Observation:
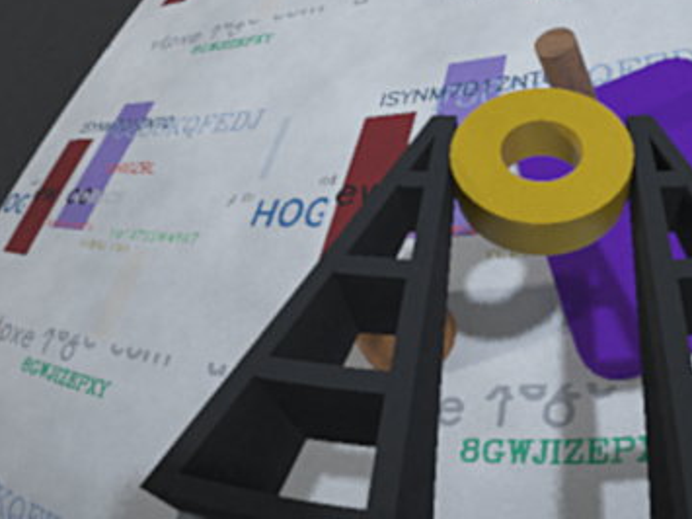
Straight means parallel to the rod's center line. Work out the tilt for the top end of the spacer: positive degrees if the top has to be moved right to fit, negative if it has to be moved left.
-16°
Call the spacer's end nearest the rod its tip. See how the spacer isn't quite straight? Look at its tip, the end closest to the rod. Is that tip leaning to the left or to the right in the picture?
Left
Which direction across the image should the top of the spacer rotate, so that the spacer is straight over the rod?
Left
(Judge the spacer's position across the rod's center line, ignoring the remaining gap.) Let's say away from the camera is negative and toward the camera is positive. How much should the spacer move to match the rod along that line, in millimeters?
-49.2 mm
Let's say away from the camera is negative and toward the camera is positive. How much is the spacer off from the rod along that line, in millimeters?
+49.2 mm
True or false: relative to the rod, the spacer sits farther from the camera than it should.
False
